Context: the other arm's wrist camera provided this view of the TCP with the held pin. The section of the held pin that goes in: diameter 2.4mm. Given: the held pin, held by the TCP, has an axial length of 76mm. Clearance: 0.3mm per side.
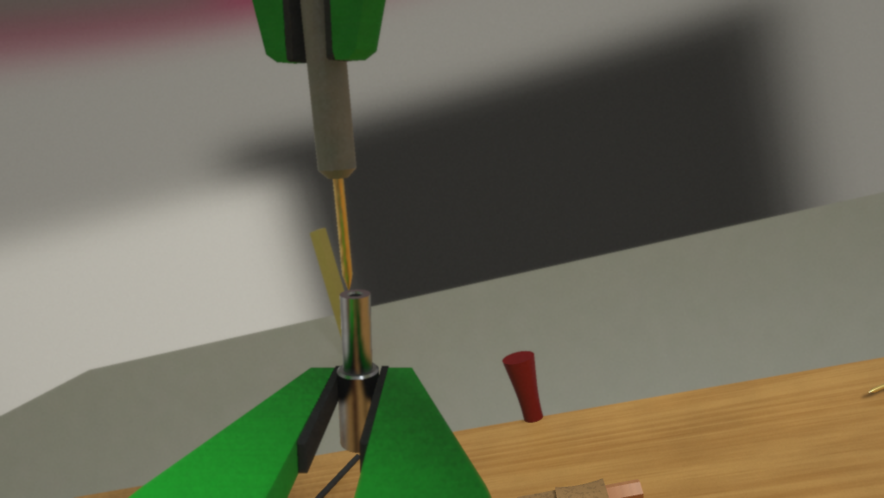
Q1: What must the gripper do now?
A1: Tilt the held pin's back end 3.1 degrees right and 2.4 degrees towards the camera, pivoting on its leading end. Move the held pin 1 mm right and 3 mm away from the camera. Then guide it straight in.
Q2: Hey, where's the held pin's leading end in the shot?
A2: [348, 289]
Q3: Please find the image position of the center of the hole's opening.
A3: [355, 294]
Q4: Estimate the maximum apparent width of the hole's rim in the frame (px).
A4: 13 px
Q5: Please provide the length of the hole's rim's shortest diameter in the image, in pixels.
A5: 4 px
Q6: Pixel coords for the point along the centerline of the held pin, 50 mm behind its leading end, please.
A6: [327, 63]
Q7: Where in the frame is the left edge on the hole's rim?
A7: [348, 294]
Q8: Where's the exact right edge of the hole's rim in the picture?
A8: [361, 293]
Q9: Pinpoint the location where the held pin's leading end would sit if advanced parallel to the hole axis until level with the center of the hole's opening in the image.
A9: [349, 298]
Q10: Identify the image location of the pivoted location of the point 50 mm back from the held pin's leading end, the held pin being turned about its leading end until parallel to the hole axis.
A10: [339, 62]
